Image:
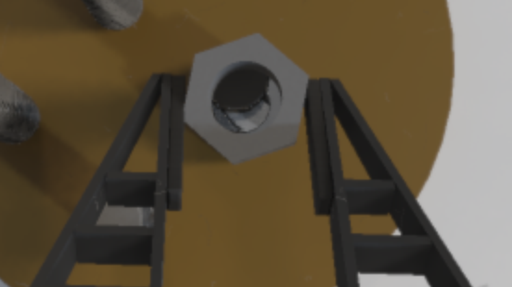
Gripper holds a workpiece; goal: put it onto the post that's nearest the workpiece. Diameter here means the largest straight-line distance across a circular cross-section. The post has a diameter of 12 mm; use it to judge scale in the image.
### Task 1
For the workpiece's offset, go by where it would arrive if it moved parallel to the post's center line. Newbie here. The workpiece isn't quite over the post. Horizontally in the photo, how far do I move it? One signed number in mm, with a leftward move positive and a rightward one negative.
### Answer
+1.8 mm
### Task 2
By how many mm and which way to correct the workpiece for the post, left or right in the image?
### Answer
1.8 mm left
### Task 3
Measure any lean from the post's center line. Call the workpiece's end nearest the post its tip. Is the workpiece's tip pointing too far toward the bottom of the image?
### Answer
No
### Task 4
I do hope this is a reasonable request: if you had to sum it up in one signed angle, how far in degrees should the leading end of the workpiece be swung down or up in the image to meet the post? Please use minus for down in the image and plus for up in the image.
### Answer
-5°
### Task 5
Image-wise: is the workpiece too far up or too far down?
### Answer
Too far down
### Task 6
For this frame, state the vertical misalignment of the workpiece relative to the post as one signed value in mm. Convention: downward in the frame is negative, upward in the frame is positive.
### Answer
-5.0 mm
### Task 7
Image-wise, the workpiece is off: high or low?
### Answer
Low
